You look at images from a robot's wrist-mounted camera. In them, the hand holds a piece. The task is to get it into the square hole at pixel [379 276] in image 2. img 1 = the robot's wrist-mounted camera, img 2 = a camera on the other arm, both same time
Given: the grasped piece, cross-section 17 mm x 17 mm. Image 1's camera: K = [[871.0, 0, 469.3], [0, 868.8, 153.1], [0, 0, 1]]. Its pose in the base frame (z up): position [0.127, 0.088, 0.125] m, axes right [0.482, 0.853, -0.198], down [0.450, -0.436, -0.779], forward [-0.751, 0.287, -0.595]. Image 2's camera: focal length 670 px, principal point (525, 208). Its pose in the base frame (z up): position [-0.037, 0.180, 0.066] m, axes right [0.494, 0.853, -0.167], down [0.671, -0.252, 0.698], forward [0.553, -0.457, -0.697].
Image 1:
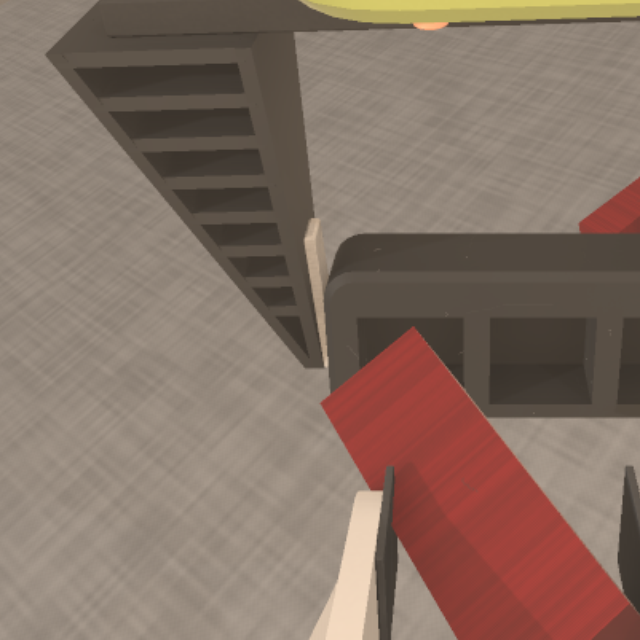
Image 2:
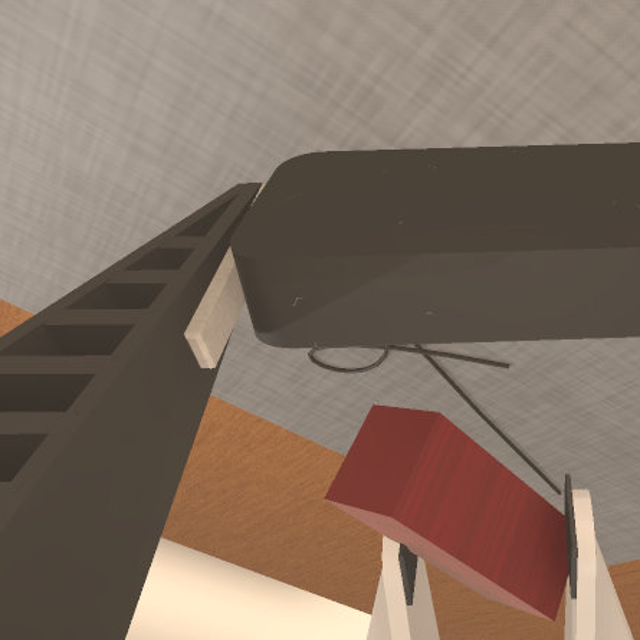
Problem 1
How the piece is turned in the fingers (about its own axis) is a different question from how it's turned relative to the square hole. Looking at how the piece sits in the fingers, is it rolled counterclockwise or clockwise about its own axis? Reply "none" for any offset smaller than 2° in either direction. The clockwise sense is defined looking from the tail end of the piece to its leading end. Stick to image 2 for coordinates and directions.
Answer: counterclockwise

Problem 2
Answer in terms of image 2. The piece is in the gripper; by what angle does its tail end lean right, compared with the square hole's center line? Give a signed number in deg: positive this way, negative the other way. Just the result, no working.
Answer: 32

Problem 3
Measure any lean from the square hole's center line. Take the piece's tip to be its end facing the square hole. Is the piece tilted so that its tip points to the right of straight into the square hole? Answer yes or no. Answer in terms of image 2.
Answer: no

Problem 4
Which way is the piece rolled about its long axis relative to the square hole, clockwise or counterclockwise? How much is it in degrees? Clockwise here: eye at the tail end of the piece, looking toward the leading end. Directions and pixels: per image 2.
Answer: counterclockwise, 29°

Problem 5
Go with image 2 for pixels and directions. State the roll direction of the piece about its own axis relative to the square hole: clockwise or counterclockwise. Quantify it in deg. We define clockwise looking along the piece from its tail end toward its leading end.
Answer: counterclockwise, 29°

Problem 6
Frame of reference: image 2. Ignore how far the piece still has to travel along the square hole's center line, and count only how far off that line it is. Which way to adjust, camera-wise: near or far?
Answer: Far.
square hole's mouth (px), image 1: (411, 362)
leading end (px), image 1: (392, 392)
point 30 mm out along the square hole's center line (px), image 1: (399, 479)
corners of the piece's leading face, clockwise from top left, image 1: (319, 403), (413, 326), (458, 382), (373, 453)
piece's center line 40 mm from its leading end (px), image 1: (545, 614)
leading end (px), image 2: (381, 455)
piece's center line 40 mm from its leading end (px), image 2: (511, 548)
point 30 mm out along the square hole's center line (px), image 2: (400, 409)
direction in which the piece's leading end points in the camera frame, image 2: [-0.52, -0.65, -0.55]
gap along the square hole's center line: 26.3 mm
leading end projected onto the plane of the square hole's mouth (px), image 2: (358, 330)
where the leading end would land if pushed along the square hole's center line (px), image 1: (405, 299)
